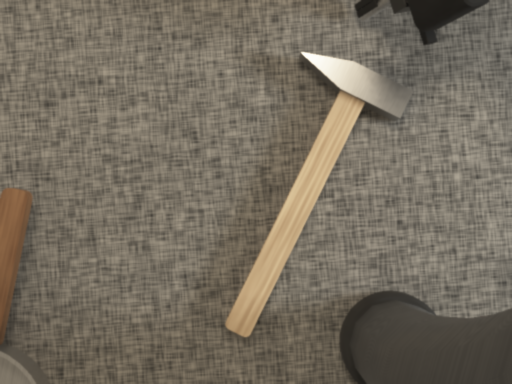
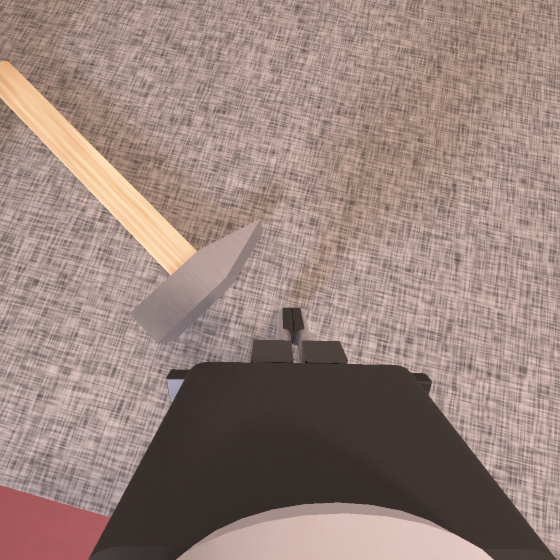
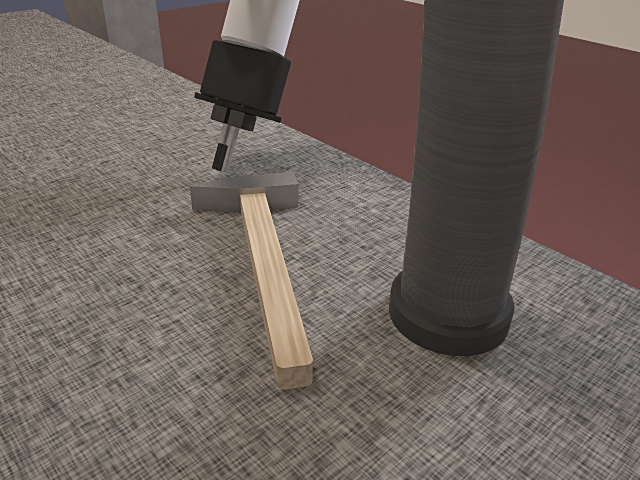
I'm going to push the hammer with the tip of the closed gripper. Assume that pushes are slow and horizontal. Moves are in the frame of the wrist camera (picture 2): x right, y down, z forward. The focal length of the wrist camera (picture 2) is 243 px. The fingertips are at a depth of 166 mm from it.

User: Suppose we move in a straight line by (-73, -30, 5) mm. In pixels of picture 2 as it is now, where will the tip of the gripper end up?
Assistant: (186, 271)

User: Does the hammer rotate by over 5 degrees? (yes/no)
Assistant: no
